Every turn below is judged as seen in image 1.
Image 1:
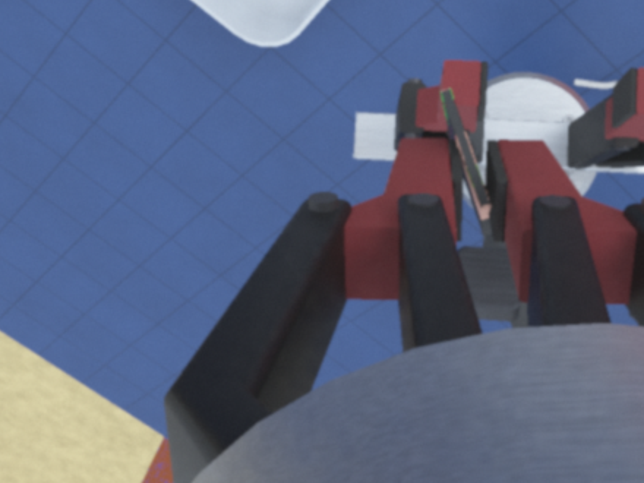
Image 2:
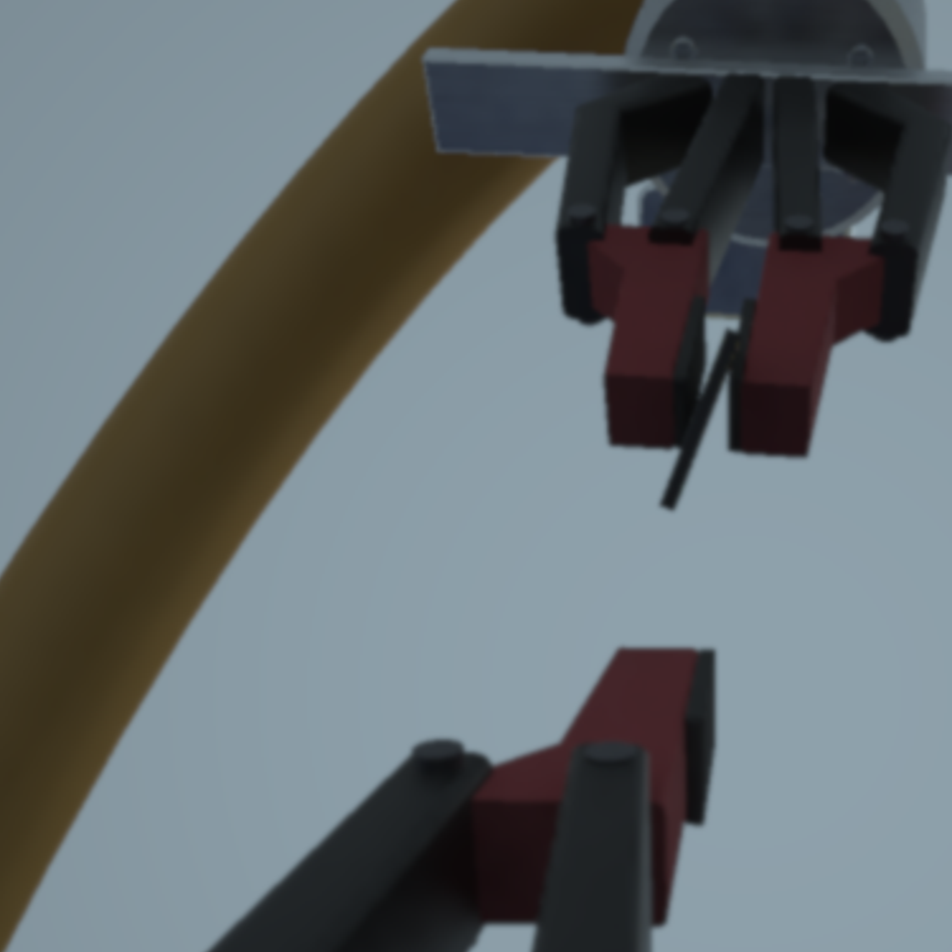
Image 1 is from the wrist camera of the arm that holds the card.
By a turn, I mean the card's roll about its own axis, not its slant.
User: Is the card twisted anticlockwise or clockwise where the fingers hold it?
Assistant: Anticlockwise
